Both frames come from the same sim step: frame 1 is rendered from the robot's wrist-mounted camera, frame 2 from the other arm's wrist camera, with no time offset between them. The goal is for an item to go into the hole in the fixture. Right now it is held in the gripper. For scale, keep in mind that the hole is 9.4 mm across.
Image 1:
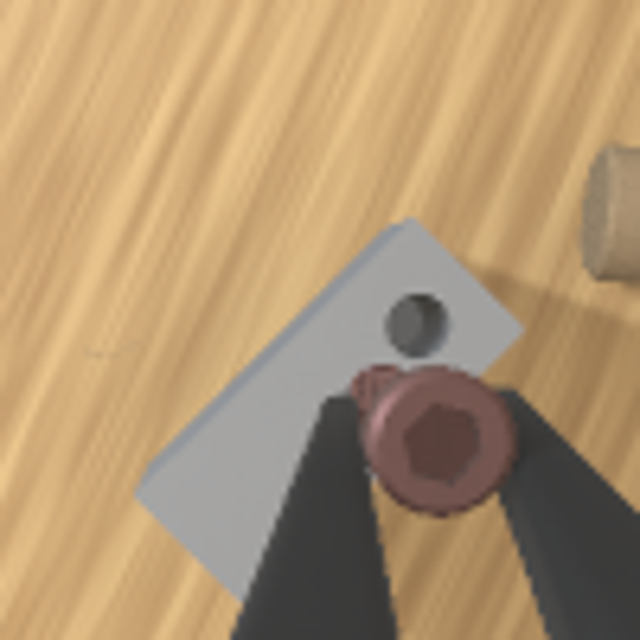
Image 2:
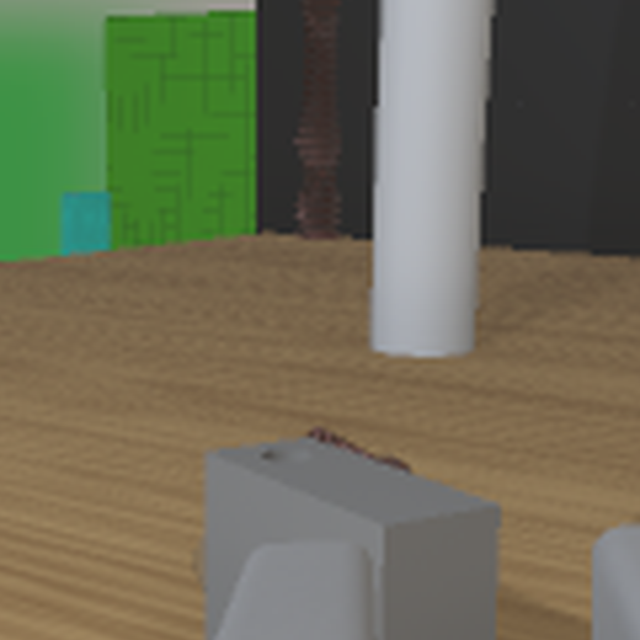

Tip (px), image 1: (380, 396)
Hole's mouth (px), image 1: (418, 326)
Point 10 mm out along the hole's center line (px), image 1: (426, 328)
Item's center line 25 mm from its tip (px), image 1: (402, 413)
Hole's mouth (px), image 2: (287, 455)
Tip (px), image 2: (318, 237)
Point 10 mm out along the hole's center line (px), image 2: (288, 401)
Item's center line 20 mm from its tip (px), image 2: (319, 114)
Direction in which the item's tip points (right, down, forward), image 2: [0.00, 0.97, 0.25]
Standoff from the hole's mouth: 39.9 mm
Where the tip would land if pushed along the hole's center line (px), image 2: (316, 469)
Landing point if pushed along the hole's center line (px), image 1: (355, 377)

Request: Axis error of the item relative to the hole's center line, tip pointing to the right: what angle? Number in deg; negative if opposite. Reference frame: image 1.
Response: 0

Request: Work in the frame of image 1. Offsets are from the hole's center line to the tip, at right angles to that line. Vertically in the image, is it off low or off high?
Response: Low

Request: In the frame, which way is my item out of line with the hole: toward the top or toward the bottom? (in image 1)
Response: bottom

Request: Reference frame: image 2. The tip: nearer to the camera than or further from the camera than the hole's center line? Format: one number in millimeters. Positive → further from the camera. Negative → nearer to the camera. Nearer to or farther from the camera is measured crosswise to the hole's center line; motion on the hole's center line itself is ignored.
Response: -10.3

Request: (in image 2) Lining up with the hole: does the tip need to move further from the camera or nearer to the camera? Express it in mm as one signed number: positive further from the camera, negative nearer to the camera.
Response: 10.3
